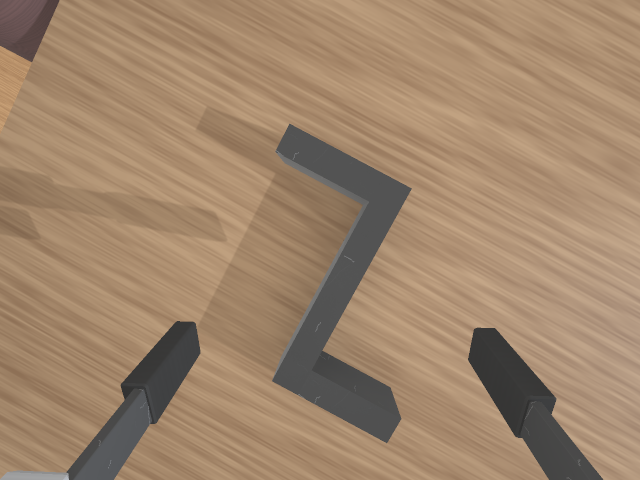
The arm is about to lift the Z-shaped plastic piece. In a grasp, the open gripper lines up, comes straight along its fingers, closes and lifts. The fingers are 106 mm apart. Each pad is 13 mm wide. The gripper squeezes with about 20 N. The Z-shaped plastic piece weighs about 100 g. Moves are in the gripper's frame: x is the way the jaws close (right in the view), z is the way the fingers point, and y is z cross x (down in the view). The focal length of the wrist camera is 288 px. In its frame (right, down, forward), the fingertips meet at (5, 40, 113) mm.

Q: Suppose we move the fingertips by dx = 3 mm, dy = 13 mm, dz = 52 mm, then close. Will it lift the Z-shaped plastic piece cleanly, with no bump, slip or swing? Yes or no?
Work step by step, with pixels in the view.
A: Open fingertips: (247, 299) and (431, 302)
Their height above the table: 16 mm
Way in: clear.
The fingers overlap it by 15 mm from their tips.
Width at the pads: 25 mm
Once gripped, the pads press on it head-on.
Weight: about 100 g
Center of mass: (339, 282)
The pads can hold that.
Answer: Yes
